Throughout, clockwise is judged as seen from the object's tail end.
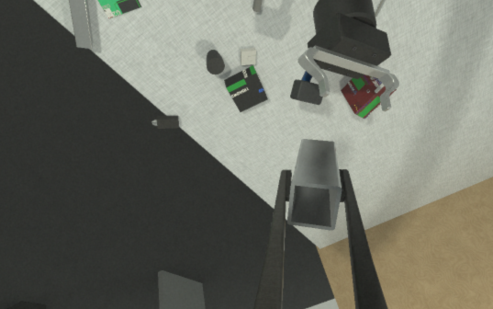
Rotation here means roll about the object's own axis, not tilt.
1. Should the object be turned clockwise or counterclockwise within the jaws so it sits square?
counterclockwise
